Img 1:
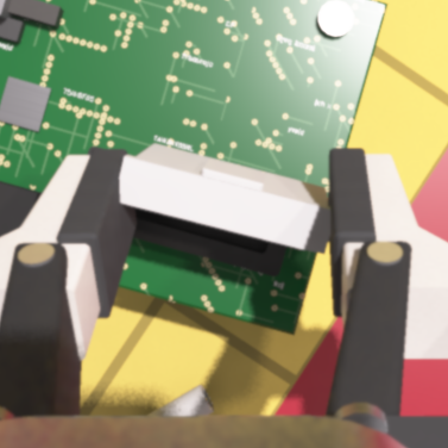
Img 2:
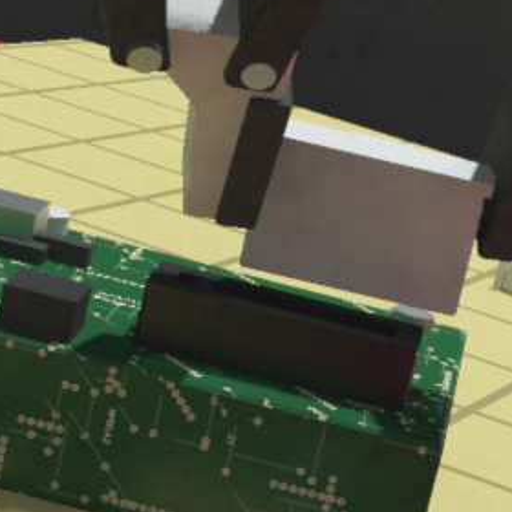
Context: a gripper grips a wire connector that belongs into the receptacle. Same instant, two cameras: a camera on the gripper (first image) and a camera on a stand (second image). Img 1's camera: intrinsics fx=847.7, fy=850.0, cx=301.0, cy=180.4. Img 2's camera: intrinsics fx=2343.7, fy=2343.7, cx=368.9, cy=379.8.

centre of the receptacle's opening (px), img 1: [184, 211]
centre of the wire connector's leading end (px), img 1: [235, 182]
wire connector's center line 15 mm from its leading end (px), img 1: [228, 198]
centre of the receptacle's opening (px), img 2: [287, 304]
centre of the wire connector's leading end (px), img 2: [349, 283]
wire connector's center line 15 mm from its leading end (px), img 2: [370, 190]
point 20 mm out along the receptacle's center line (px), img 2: [318, 170]
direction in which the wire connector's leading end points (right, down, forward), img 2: [-0.20, 0.87, 0.45]
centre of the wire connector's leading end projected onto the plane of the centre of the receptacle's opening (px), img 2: [343, 305]
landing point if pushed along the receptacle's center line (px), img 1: [236, 183]

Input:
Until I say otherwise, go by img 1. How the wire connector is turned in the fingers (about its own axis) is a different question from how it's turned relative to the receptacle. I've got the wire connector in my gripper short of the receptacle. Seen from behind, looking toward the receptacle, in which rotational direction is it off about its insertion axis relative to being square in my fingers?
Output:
Clockwise

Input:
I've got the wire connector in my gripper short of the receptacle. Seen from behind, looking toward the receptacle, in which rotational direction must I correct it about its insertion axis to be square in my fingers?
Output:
Counter-clockwise

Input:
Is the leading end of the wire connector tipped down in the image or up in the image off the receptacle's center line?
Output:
up

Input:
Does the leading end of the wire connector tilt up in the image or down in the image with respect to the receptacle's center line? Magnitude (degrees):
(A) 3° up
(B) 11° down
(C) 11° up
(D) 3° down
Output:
C

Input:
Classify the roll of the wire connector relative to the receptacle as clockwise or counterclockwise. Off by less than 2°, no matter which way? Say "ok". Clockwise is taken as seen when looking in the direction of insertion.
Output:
ok

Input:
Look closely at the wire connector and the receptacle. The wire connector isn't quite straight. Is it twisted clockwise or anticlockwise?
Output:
anticlockwise

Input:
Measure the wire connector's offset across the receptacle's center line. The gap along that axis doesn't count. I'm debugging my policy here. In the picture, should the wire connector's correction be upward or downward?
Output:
Downward

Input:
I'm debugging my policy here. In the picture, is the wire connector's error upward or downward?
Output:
Upward
